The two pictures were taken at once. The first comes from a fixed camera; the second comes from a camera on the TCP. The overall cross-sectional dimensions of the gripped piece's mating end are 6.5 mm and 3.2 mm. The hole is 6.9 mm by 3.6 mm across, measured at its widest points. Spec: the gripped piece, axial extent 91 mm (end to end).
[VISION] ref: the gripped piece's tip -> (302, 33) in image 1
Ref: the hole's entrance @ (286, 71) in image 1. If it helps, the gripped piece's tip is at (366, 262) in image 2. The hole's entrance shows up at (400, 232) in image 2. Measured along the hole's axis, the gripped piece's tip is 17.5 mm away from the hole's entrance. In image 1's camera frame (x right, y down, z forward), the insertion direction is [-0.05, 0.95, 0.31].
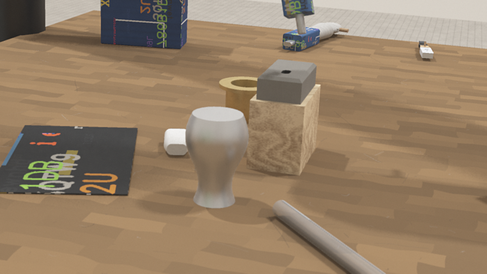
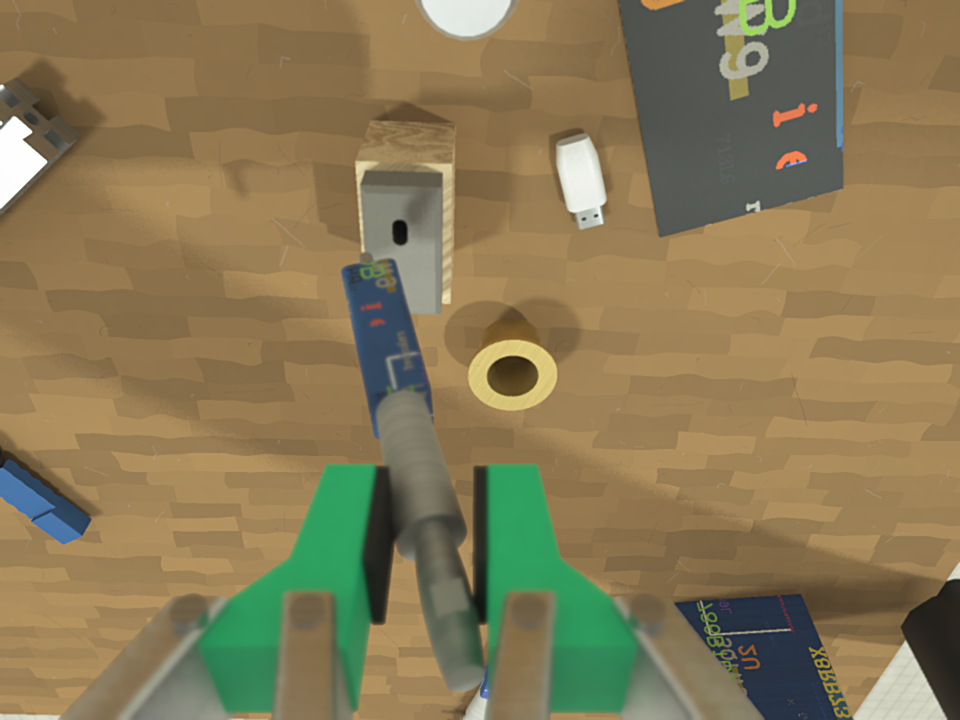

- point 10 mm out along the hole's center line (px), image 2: (396, 252)

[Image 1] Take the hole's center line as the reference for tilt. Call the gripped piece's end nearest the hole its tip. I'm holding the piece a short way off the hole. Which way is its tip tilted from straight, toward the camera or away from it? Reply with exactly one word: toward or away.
toward

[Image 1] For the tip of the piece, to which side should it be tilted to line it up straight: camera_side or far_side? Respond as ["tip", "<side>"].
["tip", "far_side"]

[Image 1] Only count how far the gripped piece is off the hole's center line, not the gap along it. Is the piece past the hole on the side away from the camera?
No
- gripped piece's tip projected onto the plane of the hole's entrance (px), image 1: (299, 73)

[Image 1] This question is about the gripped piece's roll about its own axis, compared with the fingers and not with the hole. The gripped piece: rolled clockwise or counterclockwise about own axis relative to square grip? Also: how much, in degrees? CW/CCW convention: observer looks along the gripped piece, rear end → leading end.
0°
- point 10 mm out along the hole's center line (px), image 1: (287, 49)
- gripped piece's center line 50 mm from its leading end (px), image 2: (410, 447)
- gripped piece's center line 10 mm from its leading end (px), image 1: (298, 10)

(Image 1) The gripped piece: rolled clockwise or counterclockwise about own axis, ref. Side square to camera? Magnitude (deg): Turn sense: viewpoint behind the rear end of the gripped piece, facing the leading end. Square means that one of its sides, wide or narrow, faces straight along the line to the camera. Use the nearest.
Unclear from this view: somewhere between 11° clockwise and 19° counterclockwise. A closer look or another angle would help.
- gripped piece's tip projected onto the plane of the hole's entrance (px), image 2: (375, 227)

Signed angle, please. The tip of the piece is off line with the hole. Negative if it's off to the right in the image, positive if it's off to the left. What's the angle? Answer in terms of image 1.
-13°

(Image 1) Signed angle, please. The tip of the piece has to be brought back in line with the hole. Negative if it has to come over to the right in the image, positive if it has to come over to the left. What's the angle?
13°
